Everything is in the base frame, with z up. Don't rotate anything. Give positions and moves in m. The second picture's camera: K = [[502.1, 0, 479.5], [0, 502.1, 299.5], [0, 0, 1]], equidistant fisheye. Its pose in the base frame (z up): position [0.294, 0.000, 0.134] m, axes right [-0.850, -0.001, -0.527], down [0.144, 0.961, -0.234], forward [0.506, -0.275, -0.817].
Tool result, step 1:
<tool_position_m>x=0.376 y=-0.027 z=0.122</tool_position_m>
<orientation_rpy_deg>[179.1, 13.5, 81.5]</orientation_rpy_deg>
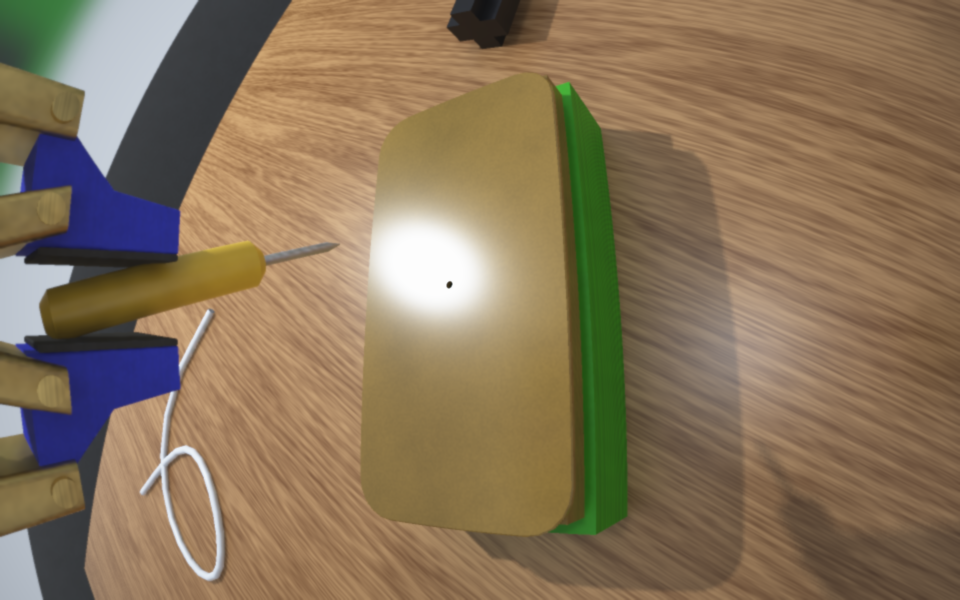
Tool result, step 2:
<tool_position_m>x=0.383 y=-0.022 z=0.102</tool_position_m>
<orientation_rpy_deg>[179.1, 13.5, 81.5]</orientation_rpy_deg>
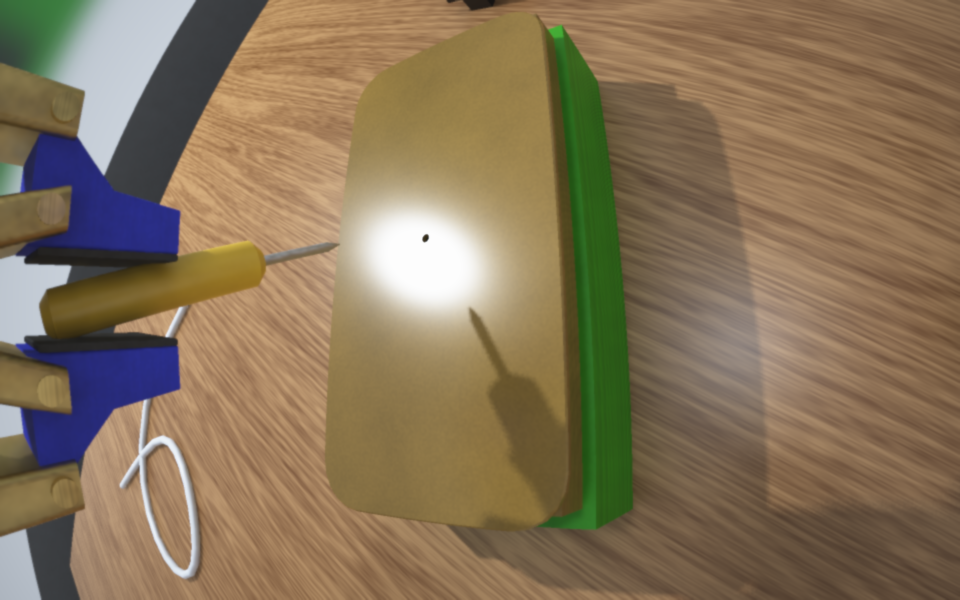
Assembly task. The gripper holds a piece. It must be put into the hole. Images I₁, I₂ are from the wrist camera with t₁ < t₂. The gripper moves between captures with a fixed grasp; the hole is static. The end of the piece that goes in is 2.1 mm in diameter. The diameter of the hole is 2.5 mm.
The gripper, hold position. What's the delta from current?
x=0.000 y=0.000 z=0.000
